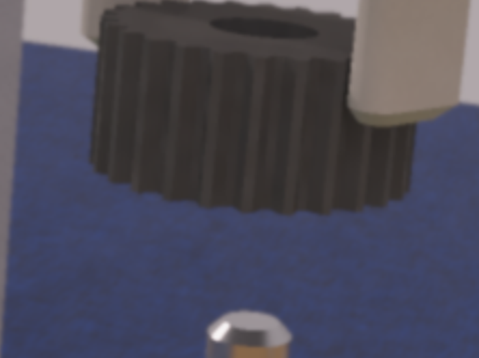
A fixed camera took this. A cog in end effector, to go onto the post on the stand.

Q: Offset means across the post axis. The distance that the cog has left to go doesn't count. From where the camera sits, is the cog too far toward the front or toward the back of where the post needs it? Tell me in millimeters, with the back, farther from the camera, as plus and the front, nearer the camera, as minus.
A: +2 mm

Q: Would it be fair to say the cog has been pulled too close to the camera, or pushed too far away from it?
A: pushed

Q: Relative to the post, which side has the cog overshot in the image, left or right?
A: Left

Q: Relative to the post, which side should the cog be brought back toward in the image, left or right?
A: Right

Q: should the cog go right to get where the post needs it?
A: yes
